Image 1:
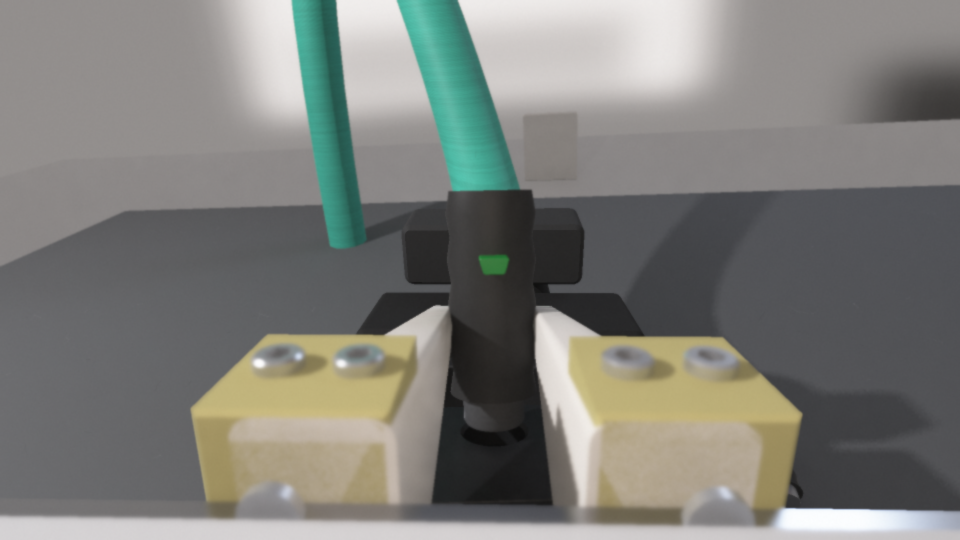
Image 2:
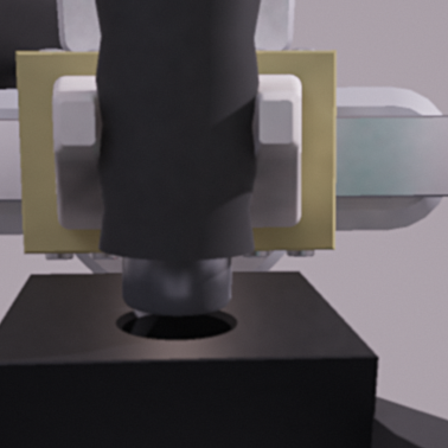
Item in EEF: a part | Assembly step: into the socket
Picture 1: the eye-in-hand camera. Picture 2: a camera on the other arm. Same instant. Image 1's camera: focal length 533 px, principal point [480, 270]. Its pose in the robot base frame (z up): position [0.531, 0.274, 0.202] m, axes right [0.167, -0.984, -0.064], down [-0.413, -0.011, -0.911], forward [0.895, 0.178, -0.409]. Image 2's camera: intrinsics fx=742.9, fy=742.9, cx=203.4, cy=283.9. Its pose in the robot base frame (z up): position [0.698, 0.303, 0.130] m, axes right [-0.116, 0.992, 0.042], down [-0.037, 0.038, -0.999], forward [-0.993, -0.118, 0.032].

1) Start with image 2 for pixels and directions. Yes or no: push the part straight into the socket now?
Yes. It's lined up and straight, so push it straight in.

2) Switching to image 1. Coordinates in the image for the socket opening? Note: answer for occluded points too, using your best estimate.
[494, 430]

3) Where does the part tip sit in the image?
[494, 419]

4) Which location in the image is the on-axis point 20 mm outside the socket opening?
[493, 334]

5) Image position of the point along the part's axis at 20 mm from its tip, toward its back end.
[492, 322]

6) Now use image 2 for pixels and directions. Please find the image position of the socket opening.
[176, 321]

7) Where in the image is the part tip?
[176, 301]

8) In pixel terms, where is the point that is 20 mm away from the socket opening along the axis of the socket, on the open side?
[176, 141]

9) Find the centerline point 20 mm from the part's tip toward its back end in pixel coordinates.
[177, 118]

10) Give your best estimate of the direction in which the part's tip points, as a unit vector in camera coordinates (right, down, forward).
[-0.01, 0.97, 0.24]

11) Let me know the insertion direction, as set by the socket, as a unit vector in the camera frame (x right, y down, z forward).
[-0.01, 0.97, 0.24]

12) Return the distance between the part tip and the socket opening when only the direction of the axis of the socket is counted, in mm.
2

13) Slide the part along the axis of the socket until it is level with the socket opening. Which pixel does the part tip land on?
[176, 321]

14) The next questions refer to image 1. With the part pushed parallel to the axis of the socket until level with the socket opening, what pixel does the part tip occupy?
[494, 430]
